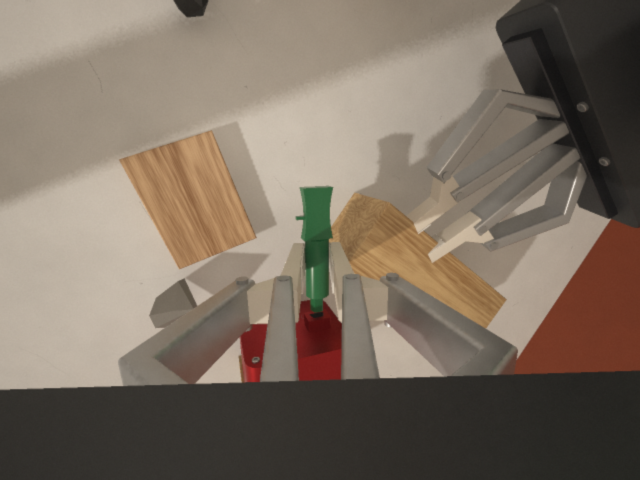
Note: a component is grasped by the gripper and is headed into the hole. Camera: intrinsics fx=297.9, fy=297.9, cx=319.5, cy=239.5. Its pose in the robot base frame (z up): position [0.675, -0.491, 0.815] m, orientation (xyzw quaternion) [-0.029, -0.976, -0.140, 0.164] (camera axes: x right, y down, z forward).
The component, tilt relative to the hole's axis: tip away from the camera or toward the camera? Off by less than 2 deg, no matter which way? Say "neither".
neither
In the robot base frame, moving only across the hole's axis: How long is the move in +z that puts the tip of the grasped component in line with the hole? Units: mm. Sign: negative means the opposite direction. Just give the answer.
1
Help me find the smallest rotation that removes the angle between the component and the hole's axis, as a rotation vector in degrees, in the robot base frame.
[0, 0, 0]
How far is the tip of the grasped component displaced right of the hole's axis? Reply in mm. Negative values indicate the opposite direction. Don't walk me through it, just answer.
0
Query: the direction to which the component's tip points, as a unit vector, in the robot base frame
[0.00, 1.00, 0.00]
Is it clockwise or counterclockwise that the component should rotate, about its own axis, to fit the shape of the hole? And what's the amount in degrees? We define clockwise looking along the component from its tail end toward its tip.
Hard to tell from this view: probably between 29 deg clockwise and 6 deg counterclockwise. A closer look or another angle would help.
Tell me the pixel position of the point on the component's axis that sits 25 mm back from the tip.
(317, 270)
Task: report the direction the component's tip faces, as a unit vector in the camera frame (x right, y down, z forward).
[0.01, 0.96, 0.28]
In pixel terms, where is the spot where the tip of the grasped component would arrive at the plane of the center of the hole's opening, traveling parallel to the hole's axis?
(317, 314)
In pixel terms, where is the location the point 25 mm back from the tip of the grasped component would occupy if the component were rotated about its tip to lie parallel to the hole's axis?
(317, 270)
